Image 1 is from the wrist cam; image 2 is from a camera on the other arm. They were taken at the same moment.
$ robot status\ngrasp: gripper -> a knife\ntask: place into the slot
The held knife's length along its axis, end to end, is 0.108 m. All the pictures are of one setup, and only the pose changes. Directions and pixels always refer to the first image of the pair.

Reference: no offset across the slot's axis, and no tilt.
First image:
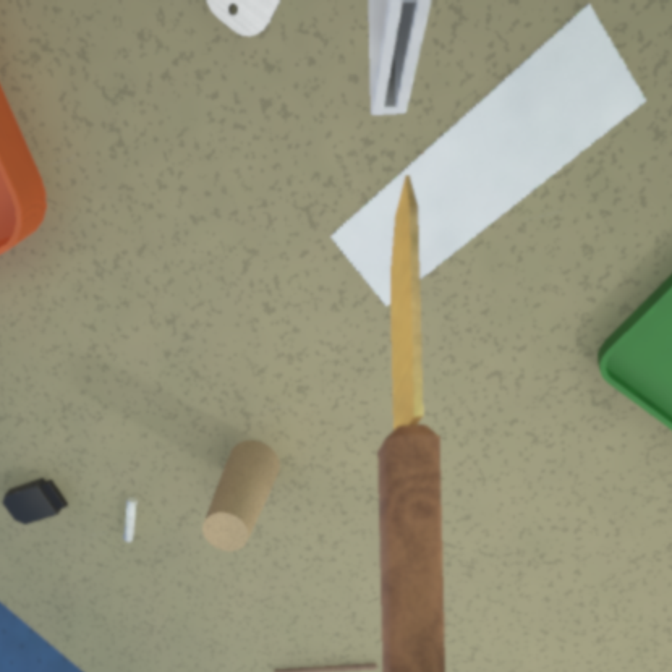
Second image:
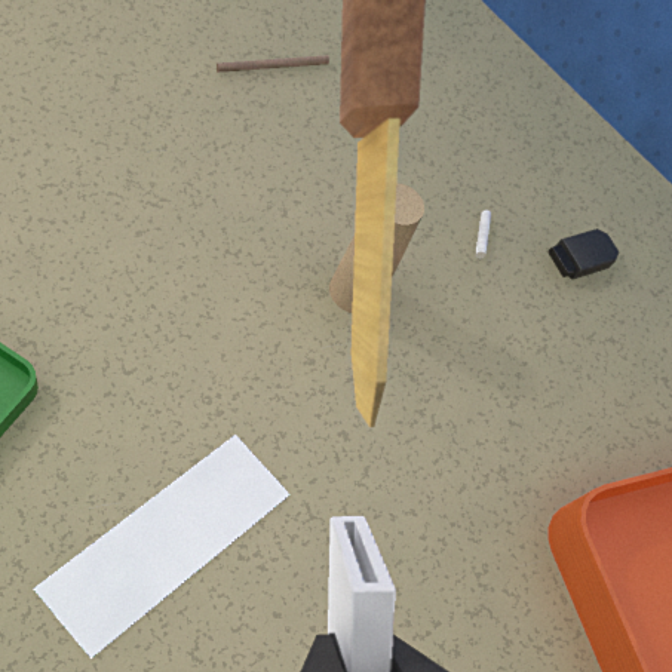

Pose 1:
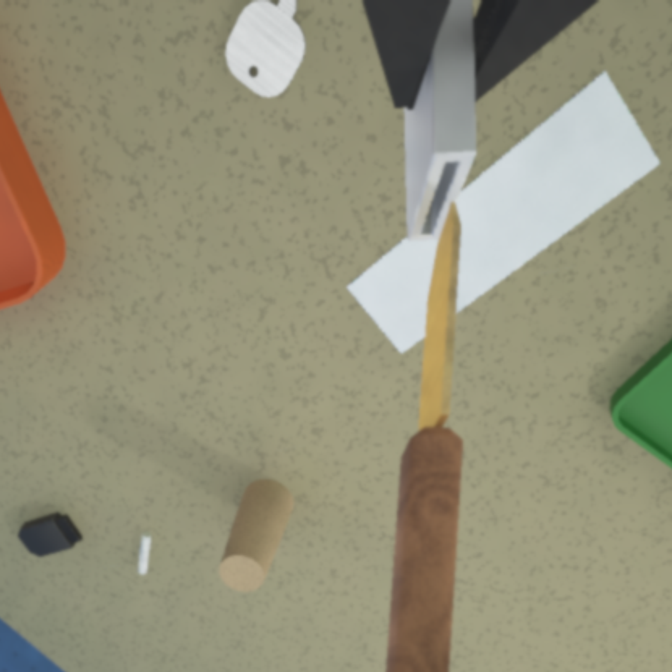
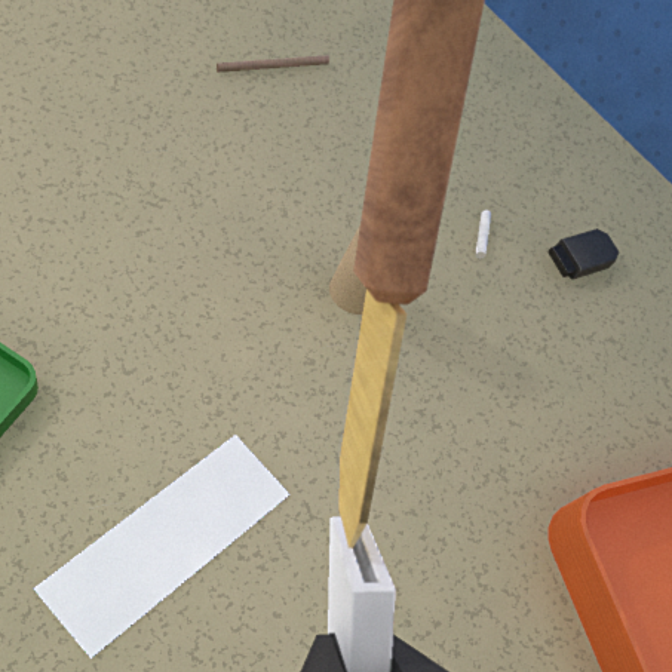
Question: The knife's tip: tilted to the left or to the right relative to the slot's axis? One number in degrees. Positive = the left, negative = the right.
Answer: -5
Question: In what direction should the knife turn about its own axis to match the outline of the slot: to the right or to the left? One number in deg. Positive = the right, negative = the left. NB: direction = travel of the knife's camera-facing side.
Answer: 0
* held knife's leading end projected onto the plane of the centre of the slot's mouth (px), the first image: [445, 212]
